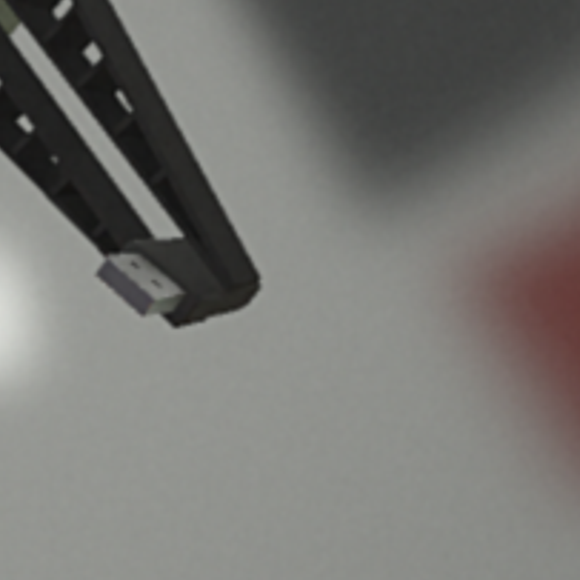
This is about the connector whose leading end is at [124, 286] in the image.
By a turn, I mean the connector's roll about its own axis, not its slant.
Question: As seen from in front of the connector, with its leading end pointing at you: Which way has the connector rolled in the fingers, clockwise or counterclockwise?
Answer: Counterclockwise

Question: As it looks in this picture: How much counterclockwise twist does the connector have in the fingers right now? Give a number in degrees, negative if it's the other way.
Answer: 14

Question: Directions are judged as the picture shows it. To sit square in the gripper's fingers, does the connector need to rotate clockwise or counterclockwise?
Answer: Clockwise

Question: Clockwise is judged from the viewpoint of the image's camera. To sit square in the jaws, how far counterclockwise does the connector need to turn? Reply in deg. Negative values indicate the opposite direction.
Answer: -14
